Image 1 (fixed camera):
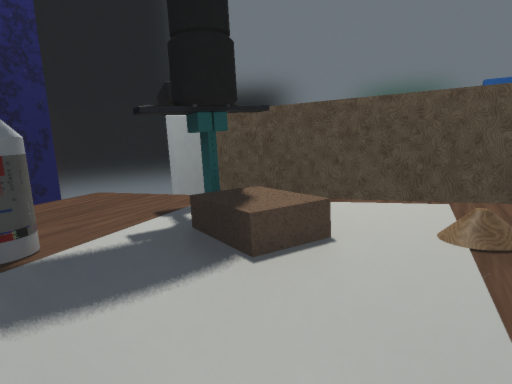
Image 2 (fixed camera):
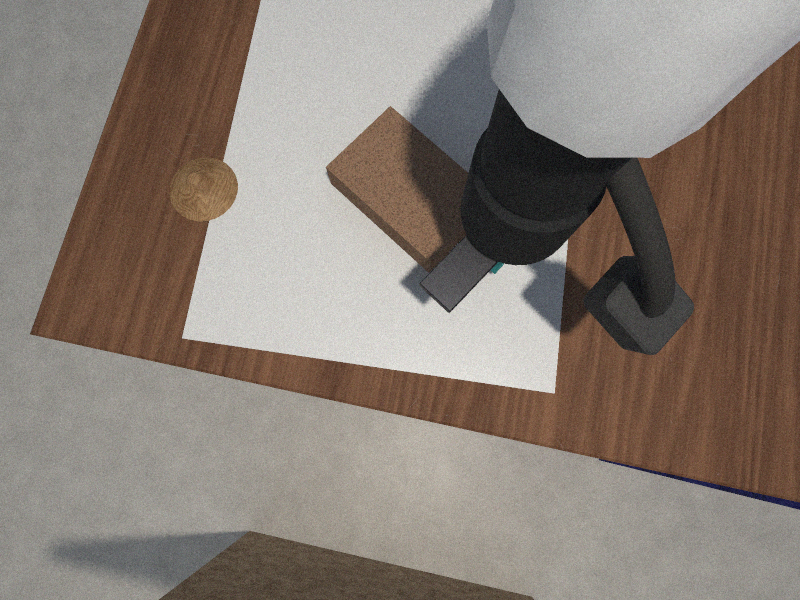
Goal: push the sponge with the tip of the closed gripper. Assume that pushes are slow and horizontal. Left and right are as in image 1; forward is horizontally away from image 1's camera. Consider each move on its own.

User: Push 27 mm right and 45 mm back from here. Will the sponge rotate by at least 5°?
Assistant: No

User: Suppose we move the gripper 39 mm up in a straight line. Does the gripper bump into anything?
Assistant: No.

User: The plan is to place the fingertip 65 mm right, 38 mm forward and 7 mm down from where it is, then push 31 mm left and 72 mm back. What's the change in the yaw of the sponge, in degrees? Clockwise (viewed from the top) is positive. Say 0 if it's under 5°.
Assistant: -19

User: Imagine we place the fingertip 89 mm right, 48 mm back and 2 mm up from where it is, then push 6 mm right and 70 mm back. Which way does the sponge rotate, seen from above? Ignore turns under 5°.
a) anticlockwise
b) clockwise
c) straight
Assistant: b

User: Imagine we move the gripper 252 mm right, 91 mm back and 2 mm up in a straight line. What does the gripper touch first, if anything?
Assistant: The sponge

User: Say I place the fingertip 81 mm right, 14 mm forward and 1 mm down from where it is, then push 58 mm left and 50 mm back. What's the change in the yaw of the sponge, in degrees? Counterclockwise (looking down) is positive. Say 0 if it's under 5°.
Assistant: 25
